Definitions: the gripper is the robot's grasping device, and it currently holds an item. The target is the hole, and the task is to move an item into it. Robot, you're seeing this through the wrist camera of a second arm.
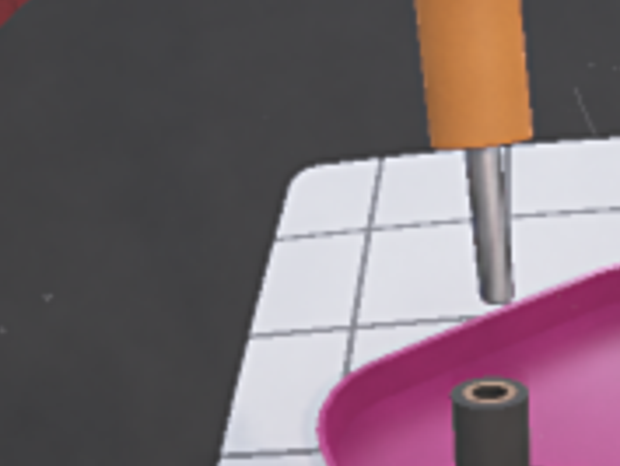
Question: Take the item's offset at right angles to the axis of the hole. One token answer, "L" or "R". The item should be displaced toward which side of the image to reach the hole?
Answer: L
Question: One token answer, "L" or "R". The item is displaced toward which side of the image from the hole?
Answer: R
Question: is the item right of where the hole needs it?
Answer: yes
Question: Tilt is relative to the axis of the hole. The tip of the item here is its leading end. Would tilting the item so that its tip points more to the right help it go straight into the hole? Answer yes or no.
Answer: no
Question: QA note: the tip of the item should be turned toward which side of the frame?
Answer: Left
